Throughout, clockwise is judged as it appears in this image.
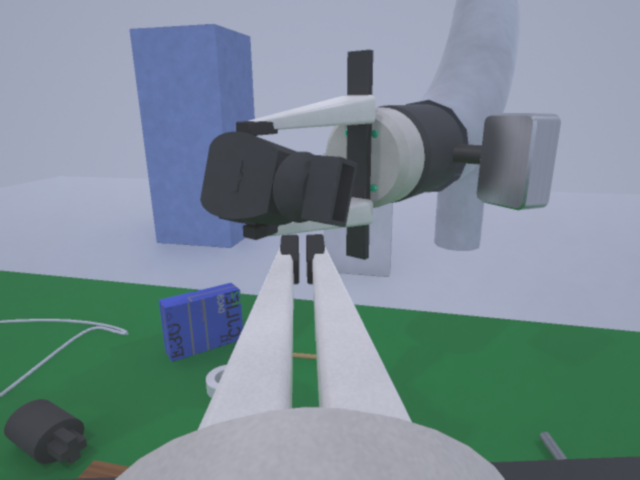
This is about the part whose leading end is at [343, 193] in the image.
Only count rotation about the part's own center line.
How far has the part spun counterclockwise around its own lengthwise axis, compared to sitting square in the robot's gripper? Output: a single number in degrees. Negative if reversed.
-18

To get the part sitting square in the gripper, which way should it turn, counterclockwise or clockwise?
counterclockwise
